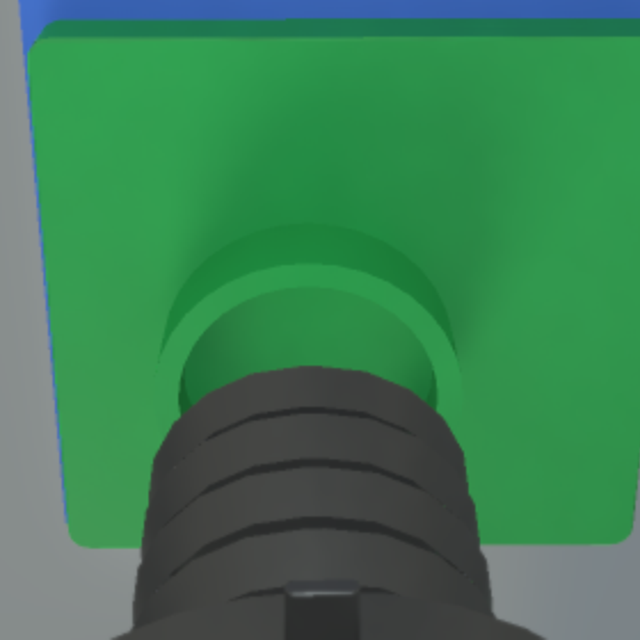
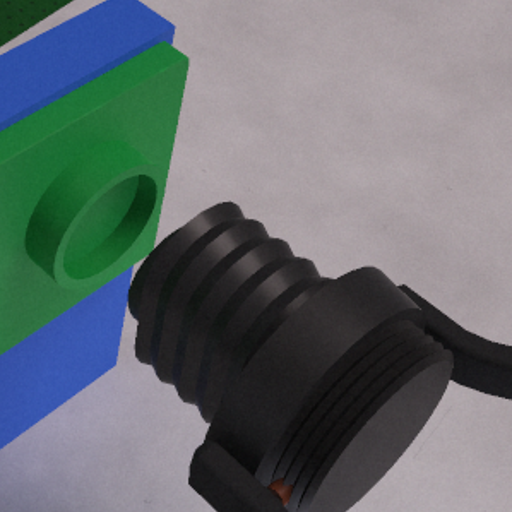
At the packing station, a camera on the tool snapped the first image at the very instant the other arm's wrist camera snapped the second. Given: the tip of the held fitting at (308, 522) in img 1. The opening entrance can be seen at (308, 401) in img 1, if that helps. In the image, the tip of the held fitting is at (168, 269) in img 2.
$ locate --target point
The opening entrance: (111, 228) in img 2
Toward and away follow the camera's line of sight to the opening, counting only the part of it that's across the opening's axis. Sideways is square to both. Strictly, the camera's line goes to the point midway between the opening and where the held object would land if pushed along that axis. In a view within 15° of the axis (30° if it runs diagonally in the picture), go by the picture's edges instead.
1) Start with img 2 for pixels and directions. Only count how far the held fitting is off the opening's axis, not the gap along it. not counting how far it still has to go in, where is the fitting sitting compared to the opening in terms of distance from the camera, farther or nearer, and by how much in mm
nearer, 1.7 mm

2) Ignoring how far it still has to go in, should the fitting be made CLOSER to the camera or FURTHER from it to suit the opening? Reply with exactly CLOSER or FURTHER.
FURTHER

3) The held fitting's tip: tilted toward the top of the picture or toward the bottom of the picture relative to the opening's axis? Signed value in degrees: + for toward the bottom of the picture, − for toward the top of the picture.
0

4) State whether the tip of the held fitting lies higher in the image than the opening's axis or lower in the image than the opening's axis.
Higher

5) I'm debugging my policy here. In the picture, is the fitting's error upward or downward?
Upward

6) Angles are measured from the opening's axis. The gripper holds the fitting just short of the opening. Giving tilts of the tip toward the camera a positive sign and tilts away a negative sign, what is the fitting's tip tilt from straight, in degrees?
-3°

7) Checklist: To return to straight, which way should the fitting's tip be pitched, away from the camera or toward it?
The tip should be pitched 3° toward the camera.
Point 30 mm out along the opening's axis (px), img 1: (308, 581)
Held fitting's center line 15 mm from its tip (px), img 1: (311, 634)
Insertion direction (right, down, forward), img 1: [-0.01, -0.35, 0.94]
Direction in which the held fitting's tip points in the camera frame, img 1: [-0.03, -0.38, 0.92]
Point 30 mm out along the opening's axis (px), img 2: (201, 304)
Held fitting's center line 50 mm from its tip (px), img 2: (337, 410)
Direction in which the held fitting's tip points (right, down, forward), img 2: [-0.63, -0.55, 0.55]
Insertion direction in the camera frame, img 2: [-0.65, -0.56, 0.51]
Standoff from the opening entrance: 18.9 mm
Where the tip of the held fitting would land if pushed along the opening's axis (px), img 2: (112, 222)
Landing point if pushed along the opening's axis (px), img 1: (307, 416)

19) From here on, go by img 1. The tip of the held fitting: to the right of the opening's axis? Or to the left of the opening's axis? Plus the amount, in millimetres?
0.0 mm

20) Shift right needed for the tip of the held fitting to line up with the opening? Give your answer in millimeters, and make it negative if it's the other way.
0.0

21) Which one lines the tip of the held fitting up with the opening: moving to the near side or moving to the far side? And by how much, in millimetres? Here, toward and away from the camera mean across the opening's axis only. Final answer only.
Near side, 2.2 mm

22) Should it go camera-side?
Yes.
